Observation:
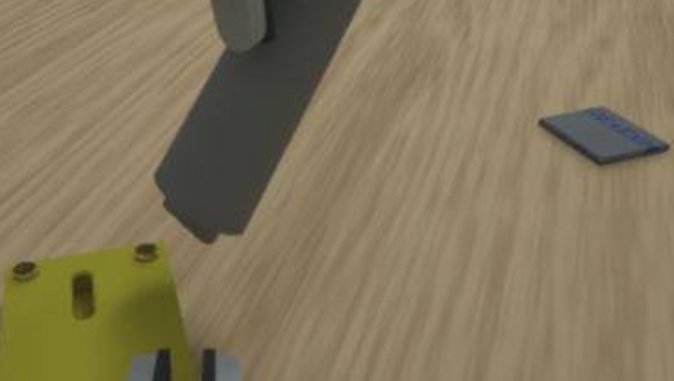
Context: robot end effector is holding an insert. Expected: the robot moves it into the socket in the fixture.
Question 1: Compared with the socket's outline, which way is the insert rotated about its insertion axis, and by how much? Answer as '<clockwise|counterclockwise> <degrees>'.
counterclockwise 37
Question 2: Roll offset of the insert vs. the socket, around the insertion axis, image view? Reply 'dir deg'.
ccw 37
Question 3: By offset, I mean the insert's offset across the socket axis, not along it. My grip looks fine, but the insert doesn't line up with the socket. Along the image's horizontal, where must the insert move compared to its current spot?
To the left of it.
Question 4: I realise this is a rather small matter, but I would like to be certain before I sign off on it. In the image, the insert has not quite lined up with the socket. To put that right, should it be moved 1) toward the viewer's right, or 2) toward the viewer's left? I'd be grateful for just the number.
2
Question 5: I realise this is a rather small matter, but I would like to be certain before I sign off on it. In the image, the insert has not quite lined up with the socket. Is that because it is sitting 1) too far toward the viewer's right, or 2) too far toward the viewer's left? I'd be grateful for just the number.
1
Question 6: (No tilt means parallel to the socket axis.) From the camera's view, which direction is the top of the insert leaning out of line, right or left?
Right
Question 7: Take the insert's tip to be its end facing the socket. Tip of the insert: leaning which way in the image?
Left
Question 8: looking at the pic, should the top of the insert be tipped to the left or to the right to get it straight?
left
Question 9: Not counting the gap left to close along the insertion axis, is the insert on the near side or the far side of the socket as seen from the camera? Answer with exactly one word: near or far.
far
